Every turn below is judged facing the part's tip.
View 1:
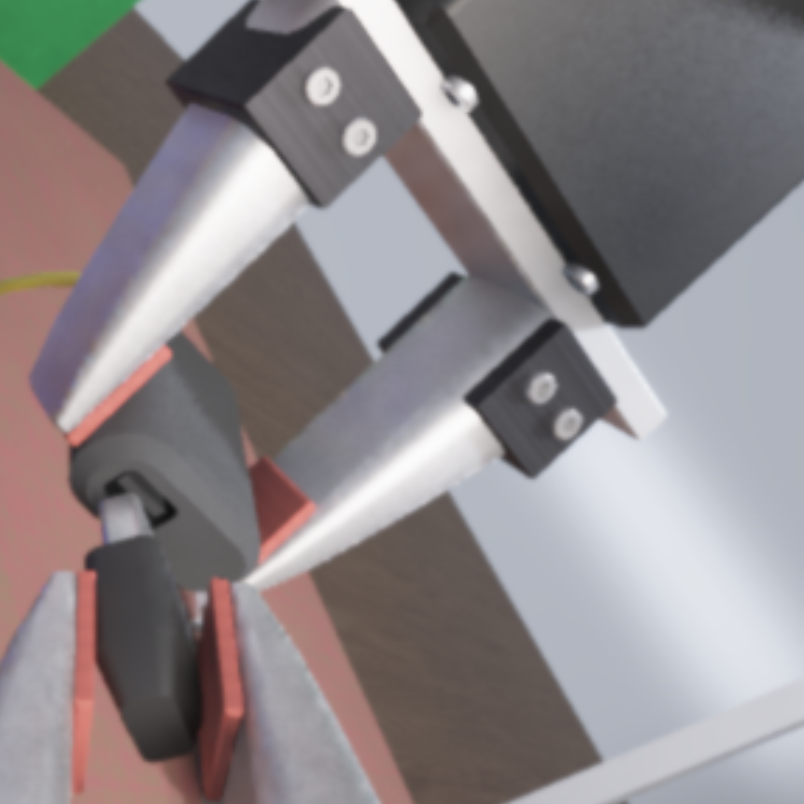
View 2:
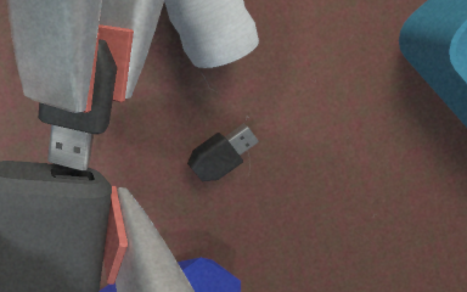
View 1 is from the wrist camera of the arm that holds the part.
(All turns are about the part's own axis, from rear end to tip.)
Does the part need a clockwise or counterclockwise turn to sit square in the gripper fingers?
Counterclockwise

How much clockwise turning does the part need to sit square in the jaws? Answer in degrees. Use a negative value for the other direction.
-22
